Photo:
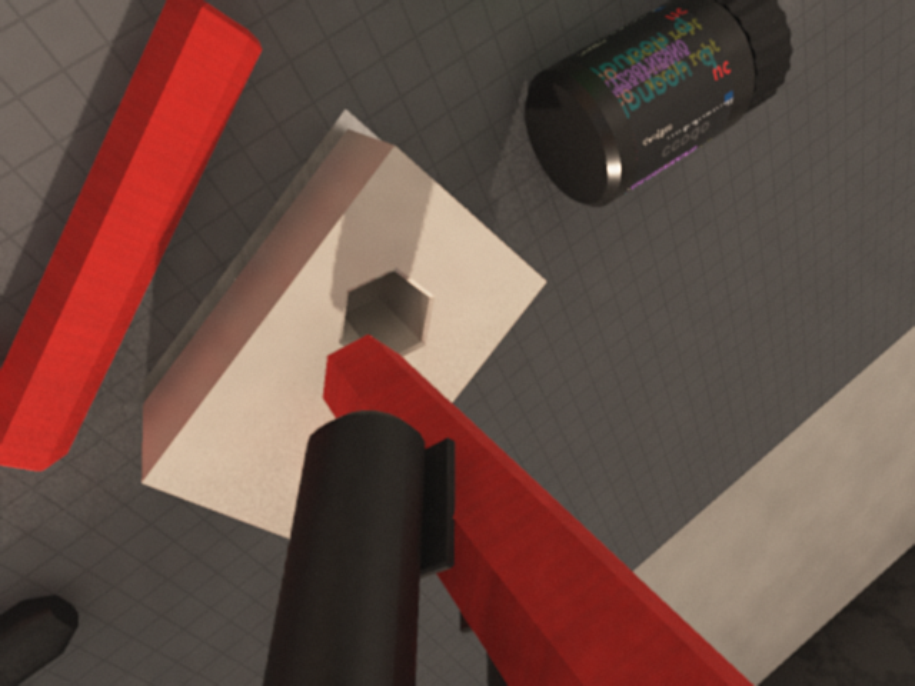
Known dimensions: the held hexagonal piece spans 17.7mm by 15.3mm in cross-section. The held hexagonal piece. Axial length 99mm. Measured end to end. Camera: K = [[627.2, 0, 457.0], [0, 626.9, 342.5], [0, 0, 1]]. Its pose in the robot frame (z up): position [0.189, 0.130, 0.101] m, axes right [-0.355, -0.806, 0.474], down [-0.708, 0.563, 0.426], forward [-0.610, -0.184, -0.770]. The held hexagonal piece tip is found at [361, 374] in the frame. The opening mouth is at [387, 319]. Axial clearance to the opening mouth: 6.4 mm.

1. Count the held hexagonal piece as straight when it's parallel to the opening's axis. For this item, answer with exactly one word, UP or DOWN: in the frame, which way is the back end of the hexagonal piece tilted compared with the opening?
UP
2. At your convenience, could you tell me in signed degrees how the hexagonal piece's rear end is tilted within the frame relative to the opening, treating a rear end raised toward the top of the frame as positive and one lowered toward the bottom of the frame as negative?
+3°
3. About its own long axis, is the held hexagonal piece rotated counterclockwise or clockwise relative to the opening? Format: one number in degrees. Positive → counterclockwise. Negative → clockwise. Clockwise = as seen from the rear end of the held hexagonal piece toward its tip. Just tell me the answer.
0
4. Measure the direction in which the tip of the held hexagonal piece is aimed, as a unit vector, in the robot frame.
[-0.13, 0.02, -0.99]
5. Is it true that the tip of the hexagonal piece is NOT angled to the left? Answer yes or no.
no
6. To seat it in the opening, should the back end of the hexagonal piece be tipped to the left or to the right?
left
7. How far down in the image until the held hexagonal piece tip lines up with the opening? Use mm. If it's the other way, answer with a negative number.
-8
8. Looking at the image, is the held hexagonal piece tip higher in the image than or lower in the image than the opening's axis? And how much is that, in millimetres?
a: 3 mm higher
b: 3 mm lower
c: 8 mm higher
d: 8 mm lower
d
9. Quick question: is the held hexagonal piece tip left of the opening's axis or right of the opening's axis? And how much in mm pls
left, 8 mm
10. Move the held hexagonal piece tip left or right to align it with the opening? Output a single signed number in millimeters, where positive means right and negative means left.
8
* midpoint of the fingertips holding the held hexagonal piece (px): [457, 483]
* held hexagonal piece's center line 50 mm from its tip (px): [476, 511]
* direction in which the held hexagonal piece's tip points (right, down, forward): [-0.44, -0.32, 0.84]
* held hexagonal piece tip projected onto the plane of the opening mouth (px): [352, 361]
